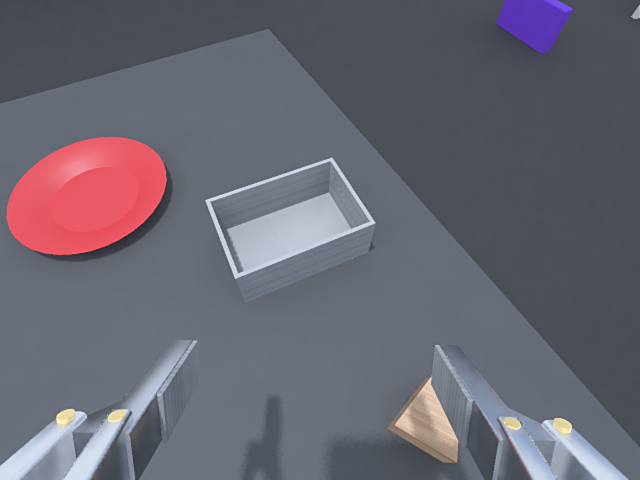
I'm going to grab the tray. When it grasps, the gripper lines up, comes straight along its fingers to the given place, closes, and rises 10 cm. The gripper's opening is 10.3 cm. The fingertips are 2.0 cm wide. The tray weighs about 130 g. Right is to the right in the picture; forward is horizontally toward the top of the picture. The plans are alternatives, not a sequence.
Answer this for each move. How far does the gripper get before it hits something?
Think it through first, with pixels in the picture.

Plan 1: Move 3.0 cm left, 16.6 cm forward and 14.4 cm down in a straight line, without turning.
Path of the gripper's tip: (316, 362) to (287, 227)
Height above the table: 18.6 cm to 4.2 cm
After 18.7 cm, a finger hits the tray at (227, 246).
Answer: About 18.7 cm

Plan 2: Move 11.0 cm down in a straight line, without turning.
Path of the gripper's tip: (316, 362) to (315, 398)
Height above the table: 18.6 cm to 7.5 cm
Nothing is in the way.
Answer: All the way

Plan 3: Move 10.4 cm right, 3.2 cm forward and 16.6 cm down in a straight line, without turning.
Path of the gripper's tip: (316, 362) to (432, 369)
Height above the table: 18.6 cm to 2.0 cm
Nothing is in the way.
Answer: All the way
